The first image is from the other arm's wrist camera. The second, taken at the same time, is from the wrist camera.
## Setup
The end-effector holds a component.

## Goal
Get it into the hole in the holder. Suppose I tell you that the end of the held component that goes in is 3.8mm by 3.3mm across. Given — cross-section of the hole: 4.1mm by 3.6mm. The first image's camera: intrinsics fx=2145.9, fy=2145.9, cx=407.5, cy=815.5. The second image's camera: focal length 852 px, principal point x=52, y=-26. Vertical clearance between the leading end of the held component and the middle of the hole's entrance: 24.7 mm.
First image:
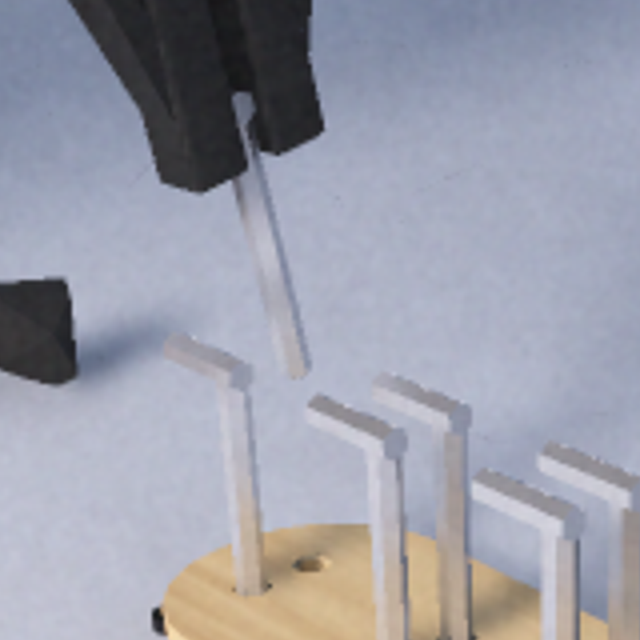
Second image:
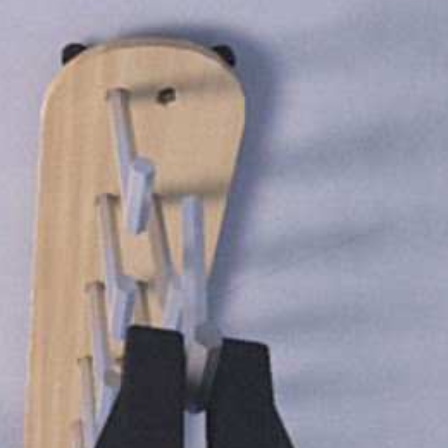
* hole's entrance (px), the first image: x=311, y=563
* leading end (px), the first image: x=297, y=373
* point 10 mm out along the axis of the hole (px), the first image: x=306, y=489
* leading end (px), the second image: x=192, y=202
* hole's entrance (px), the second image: x=168, y=97
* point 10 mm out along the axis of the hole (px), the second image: x=176, y=136
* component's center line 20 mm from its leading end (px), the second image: x=193, y=310
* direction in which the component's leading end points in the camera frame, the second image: [0.13, -0.51, 0.85]
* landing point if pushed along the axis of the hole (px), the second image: x=168, y=97
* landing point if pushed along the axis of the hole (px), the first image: x=311, y=563

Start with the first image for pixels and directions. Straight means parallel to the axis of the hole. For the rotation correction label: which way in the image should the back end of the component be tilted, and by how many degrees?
Right, 9°

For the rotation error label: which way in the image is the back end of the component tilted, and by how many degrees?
Left, 9°

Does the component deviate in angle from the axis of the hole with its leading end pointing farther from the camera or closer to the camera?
farther

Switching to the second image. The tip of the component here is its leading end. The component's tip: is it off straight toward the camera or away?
Away, by 5°.

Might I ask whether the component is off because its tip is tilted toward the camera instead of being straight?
No
